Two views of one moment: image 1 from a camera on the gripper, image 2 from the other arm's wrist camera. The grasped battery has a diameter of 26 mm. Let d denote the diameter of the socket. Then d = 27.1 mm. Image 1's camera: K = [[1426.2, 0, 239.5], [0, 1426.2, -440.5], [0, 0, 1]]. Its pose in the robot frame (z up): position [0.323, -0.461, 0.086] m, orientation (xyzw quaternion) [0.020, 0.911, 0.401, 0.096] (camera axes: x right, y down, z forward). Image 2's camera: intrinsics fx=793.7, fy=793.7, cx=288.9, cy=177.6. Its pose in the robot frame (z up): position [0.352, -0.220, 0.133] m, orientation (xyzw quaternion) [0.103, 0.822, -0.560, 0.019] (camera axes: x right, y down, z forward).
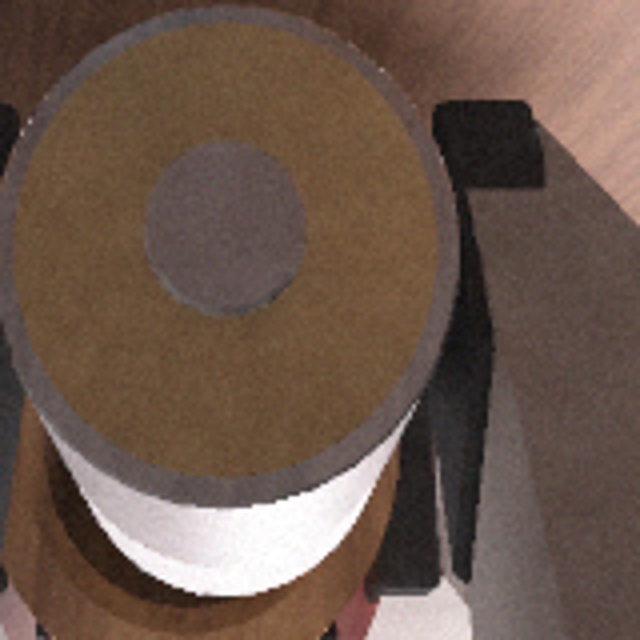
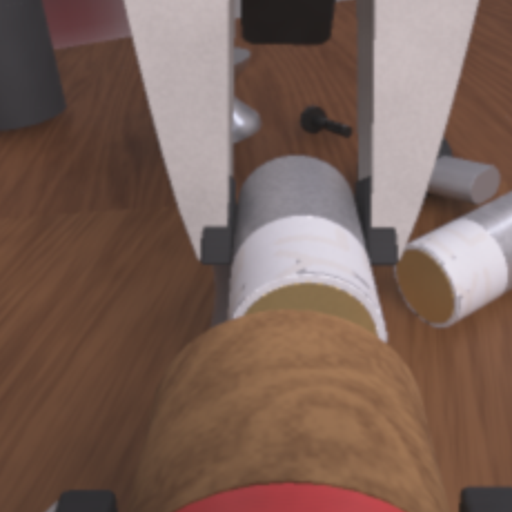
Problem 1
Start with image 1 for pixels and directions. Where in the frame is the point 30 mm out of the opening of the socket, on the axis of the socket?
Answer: (189, 346)

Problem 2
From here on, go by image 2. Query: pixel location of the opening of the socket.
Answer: (287, 426)

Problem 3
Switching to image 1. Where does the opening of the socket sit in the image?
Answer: (189, 424)

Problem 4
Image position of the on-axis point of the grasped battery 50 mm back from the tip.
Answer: (225, 228)

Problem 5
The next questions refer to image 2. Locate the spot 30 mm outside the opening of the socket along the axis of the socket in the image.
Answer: (286, 311)

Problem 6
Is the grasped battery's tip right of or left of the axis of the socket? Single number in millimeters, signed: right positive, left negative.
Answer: 3

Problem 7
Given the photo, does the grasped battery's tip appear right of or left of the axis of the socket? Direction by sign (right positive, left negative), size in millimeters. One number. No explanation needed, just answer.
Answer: 3

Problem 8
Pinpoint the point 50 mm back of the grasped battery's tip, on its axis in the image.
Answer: (295, 209)

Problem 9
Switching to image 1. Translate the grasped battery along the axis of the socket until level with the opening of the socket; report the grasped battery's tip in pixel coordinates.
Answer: (223, 442)

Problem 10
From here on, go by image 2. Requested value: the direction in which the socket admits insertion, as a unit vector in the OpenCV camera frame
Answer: [0.01, 0.39, -0.92]

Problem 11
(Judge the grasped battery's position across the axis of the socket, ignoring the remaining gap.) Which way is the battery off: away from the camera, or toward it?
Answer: toward

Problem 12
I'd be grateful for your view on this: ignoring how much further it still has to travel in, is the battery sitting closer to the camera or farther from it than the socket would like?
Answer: closer

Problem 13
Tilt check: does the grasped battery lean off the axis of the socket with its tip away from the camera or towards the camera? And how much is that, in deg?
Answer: away, 0.9 deg

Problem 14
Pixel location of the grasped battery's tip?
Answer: (306, 344)

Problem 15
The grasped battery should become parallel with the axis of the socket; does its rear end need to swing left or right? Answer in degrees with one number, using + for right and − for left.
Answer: 1.2

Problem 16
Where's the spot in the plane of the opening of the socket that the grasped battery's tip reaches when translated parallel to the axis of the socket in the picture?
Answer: (309, 418)

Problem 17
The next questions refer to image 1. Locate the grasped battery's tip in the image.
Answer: (227, 401)

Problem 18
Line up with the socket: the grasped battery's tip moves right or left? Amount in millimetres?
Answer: left, 3 mm

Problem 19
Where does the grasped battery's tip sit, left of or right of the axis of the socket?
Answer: right

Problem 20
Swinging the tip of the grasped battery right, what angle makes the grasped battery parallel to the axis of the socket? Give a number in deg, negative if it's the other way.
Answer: -1.3

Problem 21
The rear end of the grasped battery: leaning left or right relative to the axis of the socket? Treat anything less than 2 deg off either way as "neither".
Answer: neither
